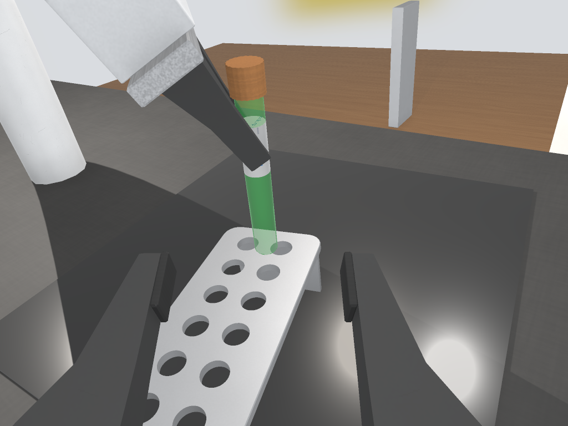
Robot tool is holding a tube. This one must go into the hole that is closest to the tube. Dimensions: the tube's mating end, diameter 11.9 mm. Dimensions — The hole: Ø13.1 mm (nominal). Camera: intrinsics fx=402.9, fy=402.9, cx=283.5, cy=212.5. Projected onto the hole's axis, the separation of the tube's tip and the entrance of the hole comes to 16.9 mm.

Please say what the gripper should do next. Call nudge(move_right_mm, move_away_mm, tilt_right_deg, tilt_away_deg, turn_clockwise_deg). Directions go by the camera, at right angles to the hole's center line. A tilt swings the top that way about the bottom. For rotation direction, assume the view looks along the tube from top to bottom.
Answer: nudge(-1.3, -0.1, -2, 4, 0)
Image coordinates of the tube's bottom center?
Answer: (266, 247)
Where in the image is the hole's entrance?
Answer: (268, 272)
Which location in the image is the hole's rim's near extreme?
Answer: (269, 280)
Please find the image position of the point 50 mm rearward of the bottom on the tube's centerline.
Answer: (256, 165)
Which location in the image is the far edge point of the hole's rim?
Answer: (267, 264)
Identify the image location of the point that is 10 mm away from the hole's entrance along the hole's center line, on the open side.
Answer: (265, 258)
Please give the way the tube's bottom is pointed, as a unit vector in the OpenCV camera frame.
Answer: [0.06, 0.79, 0.61]
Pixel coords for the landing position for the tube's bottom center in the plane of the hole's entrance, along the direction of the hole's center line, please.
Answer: (270, 271)
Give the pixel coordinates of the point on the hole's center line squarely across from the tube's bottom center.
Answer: (264, 248)
